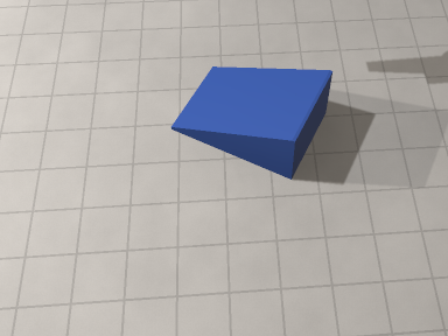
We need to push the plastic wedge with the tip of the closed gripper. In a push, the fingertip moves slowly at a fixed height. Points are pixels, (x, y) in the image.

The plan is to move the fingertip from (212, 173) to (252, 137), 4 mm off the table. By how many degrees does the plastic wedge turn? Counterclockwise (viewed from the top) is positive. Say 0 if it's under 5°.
0
